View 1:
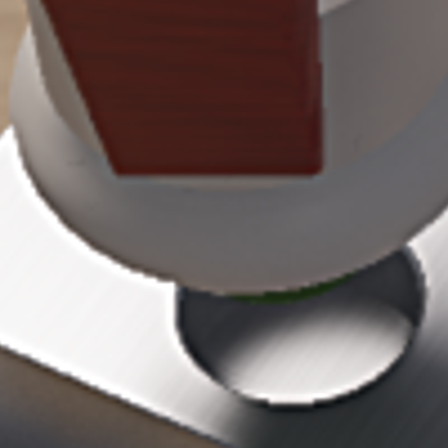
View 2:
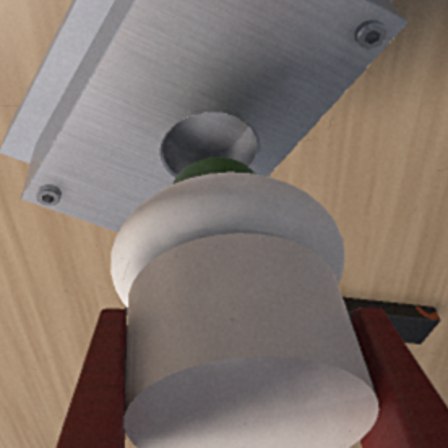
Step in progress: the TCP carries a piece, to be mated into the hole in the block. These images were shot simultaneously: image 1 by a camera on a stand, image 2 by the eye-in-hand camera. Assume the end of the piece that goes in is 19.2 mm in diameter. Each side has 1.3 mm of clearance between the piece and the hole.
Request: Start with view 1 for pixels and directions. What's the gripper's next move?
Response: It's lined up and straight, so slide it straight in.
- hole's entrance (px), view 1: (299, 299)
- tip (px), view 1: (278, 223)
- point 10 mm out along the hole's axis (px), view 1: (288, 228)
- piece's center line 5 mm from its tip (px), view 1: (273, 187)
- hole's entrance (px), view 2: (210, 151)
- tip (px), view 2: (215, 188)
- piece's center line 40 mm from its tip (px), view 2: (245, 390)
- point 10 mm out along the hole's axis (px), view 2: (214, 183)
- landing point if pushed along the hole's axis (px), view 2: (210, 154)
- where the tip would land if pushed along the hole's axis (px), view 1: (290, 300)
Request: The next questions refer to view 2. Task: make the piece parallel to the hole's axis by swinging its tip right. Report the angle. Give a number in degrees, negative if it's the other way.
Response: 0.1
